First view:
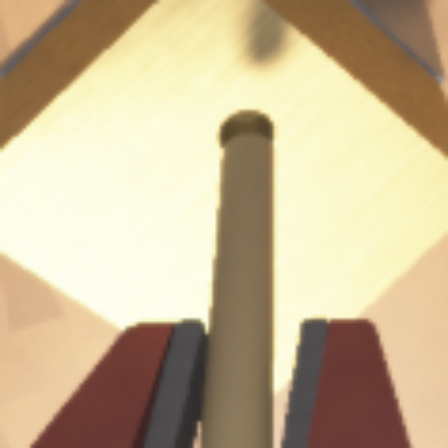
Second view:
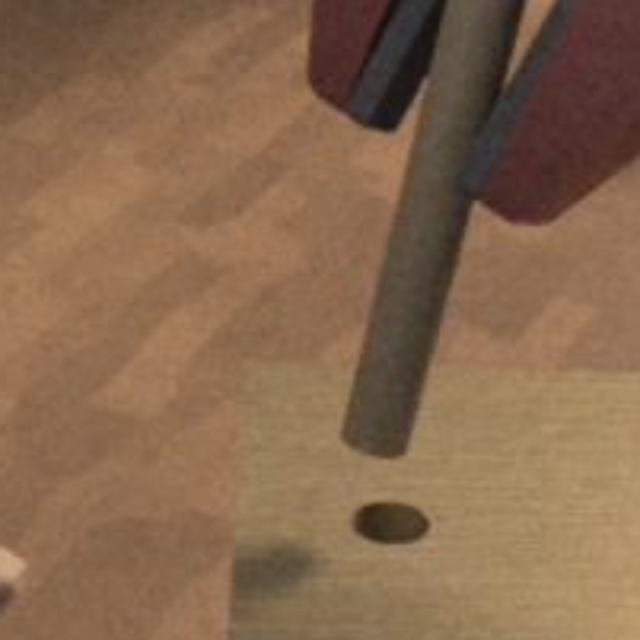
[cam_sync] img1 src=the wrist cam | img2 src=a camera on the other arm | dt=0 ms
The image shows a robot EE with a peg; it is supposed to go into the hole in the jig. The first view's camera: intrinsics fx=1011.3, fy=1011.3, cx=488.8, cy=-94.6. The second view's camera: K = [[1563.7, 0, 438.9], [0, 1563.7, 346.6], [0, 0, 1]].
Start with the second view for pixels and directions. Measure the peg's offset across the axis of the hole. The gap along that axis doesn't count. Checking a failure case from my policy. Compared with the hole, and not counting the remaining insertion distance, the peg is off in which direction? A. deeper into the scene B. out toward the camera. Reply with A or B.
B

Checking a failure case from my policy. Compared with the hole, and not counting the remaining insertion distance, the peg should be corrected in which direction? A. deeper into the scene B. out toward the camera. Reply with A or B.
A

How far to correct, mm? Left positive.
-2 mm

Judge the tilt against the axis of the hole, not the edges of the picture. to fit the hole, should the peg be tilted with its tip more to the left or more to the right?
right

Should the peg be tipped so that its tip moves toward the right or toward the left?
Its tip should move toward the right.

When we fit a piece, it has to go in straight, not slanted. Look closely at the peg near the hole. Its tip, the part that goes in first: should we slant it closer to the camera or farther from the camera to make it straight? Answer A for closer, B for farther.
B

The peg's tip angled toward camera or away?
toward
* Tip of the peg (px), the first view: [248, 154]
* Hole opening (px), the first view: [246, 134]
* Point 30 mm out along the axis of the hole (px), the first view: [254, 310]
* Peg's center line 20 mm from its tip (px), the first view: [242, 311]
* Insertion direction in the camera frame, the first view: [-0.24, -0.30, 0.92]
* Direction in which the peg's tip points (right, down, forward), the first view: [-0.18, -0.48, 0.86]
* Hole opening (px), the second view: [390, 522]
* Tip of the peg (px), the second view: [374, 441]
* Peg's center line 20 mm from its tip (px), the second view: [434, 205]
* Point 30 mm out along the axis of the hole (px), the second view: [416, 185]
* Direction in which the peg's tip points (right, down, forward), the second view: [-0.24, 0.91, 0.34]
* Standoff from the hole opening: 9 mm
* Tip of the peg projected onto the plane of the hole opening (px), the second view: [367, 535]
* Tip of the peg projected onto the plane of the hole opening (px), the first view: [247, 113]
